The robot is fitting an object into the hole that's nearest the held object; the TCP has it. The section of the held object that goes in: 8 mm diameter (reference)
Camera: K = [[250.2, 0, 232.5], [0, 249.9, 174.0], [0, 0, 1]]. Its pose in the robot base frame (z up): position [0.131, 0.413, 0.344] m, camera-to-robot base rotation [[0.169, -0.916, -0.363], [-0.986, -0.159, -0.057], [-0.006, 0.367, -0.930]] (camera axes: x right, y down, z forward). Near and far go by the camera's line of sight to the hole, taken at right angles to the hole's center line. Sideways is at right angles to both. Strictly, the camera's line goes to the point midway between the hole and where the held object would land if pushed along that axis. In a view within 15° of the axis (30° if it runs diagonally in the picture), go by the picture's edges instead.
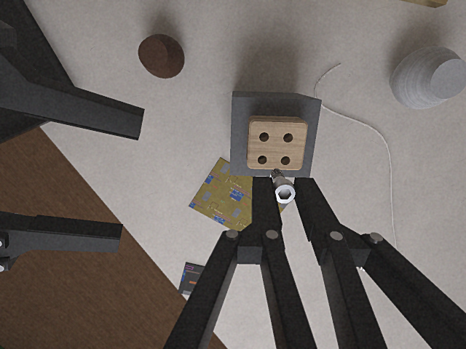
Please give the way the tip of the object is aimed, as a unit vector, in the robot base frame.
[0.00, 0.00, -1.00]
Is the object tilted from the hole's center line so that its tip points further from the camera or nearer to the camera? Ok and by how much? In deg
0.0°
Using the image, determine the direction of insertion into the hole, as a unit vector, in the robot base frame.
[0.00, 0.00, -1.00]
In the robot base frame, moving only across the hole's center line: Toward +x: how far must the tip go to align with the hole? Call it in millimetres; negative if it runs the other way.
7
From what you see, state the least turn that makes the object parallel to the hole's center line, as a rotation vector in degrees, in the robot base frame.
[0, 0, 0]
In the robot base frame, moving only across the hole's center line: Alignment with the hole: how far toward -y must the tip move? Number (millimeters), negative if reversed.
-1
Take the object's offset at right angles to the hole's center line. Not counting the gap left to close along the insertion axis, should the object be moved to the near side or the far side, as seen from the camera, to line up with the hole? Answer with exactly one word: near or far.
near
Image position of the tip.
(276, 174)
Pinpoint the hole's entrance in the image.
(264, 137)
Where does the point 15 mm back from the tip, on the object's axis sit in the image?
(280, 183)
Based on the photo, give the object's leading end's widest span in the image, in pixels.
12
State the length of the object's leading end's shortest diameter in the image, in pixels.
11
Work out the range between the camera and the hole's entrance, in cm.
22.6 cm
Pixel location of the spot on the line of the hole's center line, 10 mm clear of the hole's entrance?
(265, 139)
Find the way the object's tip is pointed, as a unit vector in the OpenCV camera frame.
[0.01, -0.37, 0.93]
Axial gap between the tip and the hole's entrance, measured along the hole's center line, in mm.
Unclear from nearly end-on: about 58 to 82 mm. A look from the side would help.
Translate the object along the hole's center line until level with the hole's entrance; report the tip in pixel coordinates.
(263, 144)
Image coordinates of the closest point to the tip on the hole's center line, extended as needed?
(276, 163)
